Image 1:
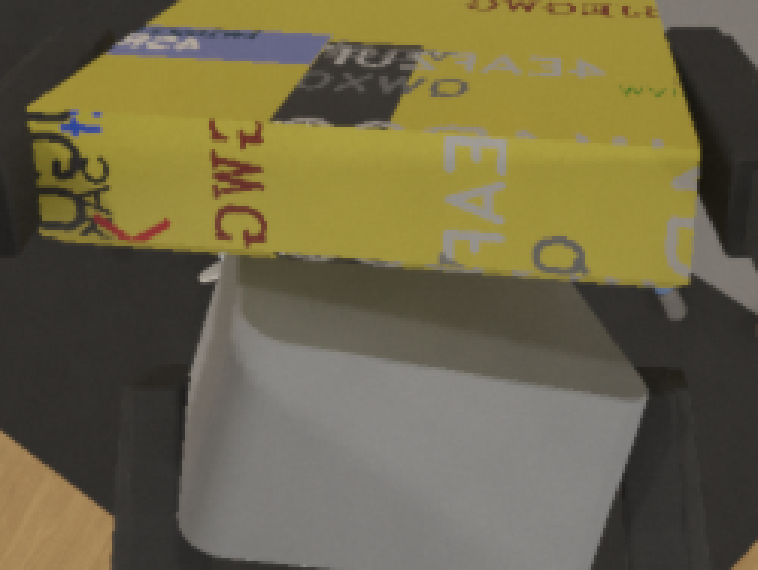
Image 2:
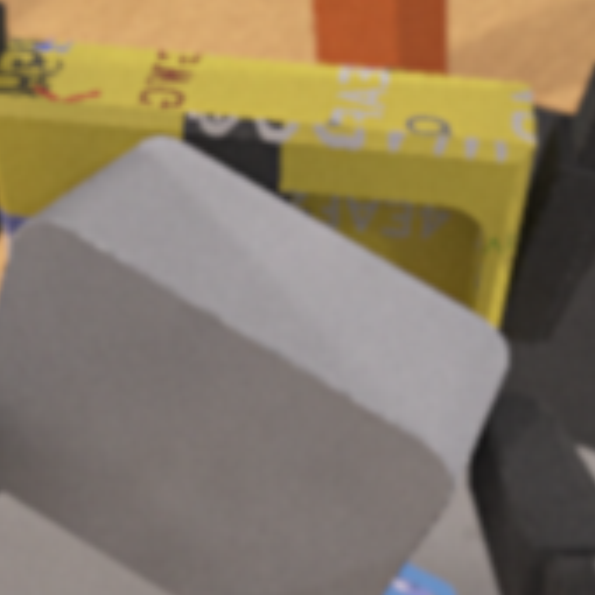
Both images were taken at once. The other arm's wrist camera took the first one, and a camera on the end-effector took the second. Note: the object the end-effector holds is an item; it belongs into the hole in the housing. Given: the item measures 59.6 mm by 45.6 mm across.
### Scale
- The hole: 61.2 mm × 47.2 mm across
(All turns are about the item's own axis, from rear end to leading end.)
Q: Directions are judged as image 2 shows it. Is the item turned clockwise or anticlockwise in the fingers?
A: Clockwise

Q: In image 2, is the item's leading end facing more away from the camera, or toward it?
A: Away
